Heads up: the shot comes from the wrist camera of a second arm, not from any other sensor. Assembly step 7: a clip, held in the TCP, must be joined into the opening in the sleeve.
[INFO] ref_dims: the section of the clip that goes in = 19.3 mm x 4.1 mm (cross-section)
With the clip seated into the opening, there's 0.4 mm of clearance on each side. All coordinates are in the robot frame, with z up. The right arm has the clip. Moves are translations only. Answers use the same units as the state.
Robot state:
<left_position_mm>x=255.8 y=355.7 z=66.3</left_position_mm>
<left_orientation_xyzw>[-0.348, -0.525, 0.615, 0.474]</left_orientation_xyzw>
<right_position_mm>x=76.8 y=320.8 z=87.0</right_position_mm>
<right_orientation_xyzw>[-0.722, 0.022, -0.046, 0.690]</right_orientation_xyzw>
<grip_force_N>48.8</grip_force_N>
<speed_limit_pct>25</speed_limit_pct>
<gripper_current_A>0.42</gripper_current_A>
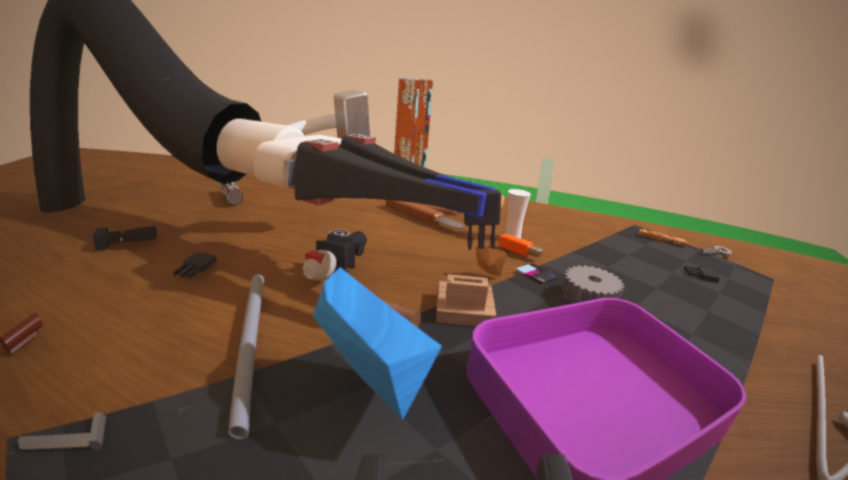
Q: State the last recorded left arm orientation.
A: [-0.348, -0.525, 0.615, 0.474]
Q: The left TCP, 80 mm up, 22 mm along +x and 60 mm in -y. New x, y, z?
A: x=277.8 y=295.7 z=146.3
